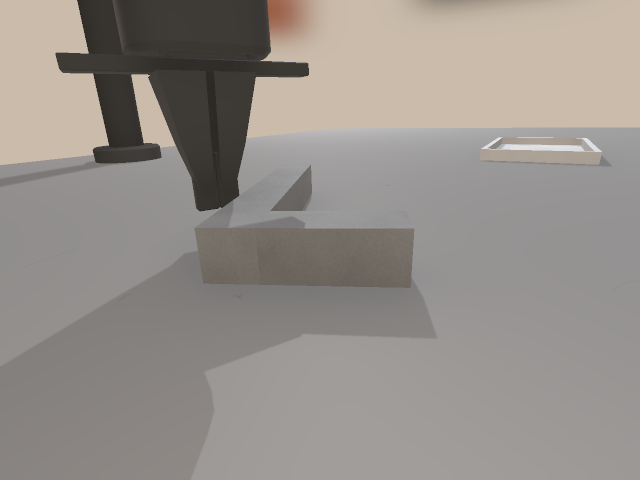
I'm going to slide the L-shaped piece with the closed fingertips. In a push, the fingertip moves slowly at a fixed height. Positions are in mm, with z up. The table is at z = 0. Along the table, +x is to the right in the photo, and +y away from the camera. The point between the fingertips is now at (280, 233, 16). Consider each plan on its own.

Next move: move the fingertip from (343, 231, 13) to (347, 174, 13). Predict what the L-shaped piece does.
It slides, and turns clockwise by about 10° (seen from above).

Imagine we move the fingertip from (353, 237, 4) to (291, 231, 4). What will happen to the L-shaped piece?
It slides, and turns clockwise by about 15° (seen from above).

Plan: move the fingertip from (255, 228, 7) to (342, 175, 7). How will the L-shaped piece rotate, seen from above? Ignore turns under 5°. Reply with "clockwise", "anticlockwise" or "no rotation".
anticlockwise

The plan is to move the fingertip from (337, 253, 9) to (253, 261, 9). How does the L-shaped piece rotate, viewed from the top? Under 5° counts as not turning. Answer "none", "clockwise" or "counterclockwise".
counterclockwise

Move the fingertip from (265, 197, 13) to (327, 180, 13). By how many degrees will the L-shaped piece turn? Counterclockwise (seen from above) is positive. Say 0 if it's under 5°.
27

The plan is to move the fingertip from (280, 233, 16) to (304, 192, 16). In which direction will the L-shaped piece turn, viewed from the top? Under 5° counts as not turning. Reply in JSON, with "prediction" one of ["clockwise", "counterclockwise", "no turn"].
{"prediction": "counterclockwise"}

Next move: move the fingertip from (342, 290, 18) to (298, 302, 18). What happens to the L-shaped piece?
It slides, and turns counterclockwise by about 20° (seen from above).

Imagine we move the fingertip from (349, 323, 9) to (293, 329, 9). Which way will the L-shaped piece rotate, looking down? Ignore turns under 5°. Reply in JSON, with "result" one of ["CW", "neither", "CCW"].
{"result": "CCW"}
